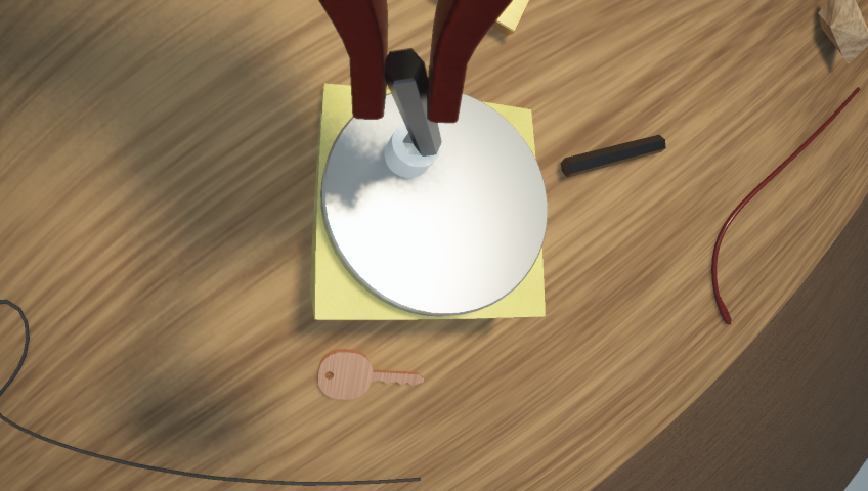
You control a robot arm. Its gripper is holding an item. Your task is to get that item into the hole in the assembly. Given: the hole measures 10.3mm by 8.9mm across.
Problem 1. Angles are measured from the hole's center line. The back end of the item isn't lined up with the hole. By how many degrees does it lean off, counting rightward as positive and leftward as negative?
-22°

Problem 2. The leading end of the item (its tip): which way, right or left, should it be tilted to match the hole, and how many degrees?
Left, 22°

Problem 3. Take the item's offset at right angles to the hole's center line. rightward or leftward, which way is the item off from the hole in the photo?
rightward

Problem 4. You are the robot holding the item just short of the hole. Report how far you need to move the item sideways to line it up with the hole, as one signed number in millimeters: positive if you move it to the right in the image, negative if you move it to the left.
-3.5 mm

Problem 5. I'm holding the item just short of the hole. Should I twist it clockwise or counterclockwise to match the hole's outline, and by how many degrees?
Clockwise, 6 degrees.

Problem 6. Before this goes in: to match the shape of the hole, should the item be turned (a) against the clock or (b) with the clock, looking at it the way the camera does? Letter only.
b

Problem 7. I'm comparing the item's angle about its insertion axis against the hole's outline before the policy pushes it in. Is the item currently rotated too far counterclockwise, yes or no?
Yes.

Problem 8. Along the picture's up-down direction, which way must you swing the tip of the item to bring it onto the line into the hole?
Downward

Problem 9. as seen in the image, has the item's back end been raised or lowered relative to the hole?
it's been lowered.

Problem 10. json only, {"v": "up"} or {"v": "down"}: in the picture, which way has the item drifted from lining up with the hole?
{"v": "down"}
